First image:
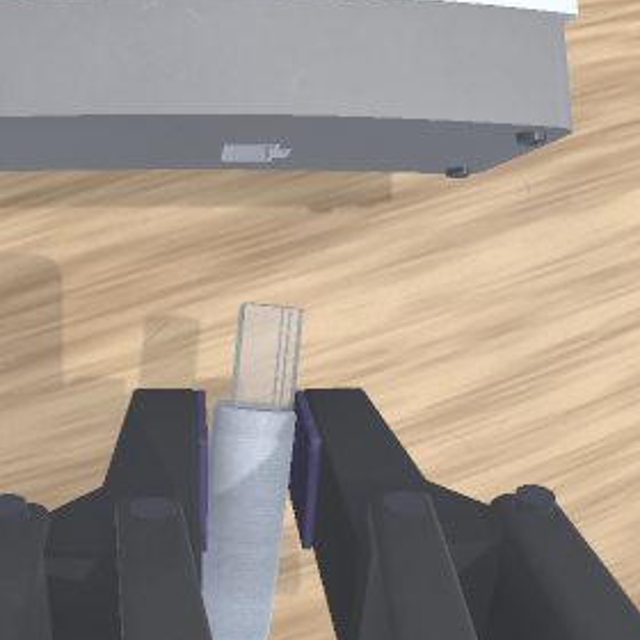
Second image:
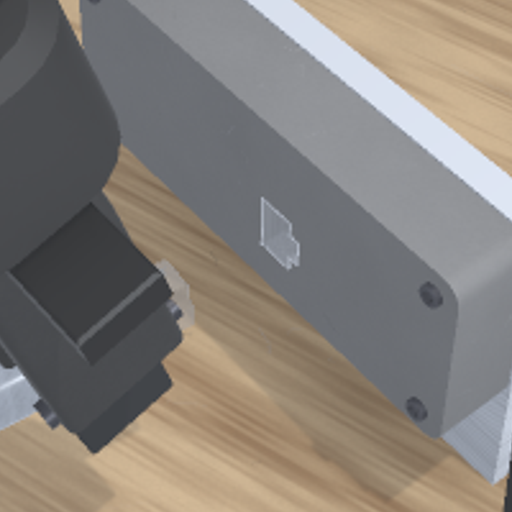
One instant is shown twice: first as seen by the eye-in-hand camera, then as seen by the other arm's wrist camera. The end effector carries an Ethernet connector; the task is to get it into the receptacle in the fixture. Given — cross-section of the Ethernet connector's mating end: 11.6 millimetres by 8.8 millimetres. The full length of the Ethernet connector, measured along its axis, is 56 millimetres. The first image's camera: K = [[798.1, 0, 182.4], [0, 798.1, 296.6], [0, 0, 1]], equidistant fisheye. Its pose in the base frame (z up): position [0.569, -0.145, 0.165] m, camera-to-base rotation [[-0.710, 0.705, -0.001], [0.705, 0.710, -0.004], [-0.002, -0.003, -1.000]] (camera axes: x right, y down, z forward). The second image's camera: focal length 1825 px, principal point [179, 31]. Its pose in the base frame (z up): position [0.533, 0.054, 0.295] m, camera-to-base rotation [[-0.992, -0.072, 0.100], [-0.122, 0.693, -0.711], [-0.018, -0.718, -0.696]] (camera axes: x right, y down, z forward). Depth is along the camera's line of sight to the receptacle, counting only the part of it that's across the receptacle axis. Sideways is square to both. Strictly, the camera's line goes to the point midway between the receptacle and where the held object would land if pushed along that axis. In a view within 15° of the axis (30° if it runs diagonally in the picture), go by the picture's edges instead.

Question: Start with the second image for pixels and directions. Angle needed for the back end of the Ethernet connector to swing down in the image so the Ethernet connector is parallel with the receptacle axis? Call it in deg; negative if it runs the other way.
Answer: 5
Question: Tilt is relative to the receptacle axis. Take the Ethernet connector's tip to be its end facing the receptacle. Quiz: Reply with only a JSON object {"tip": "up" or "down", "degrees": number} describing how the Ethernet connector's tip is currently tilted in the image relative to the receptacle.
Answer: {"tip": "down", "degrees": 5}
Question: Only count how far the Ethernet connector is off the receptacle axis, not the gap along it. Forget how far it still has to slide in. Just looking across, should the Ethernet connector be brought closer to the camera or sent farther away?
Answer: farther away
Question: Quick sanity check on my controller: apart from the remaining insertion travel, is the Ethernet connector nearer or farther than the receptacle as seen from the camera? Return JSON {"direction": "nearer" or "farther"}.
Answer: {"direction": "nearer"}
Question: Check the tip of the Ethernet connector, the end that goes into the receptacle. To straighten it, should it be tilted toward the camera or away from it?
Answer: Away from it
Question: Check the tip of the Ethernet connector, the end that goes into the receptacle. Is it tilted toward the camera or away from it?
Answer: Toward the camera
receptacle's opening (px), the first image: [248, 153]
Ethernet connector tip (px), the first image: [264, 305]
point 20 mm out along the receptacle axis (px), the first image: [249, 281]
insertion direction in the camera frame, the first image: [0.00, -1.00, 0.00]
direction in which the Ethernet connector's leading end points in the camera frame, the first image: [0.10, -0.99, 0.02]
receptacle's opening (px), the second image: [275, 234]
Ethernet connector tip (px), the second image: [177, 292]
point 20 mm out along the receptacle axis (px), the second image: [187, 290]
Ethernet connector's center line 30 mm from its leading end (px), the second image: [22, 371]
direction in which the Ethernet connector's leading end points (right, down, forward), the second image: [0.84, -0.37, 0.39]
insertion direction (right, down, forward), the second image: [0.79, -0.44, 0.43]
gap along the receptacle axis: 23.6 mm
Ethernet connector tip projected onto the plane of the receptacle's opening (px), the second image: [283, 225]
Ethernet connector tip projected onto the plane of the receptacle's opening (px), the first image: [263, 148]
